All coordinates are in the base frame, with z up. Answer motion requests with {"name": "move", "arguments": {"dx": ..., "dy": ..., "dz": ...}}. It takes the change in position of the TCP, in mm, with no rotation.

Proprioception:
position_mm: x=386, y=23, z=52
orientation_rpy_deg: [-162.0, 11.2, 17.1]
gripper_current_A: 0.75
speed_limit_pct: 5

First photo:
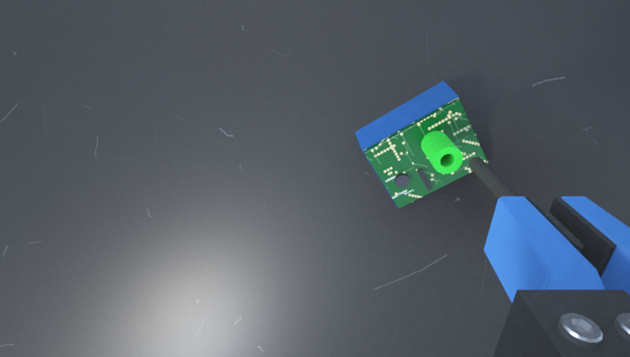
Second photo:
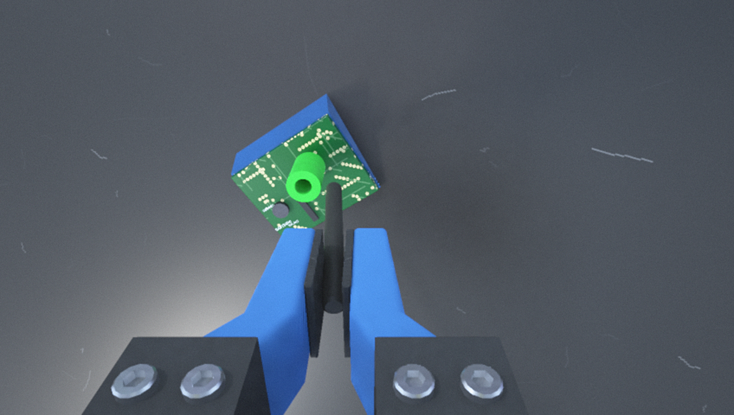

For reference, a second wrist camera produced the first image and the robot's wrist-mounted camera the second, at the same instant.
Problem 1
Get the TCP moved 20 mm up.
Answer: {"name": "move", "arguments": {"dx": 0, "dy": 0, "dz": 20}}
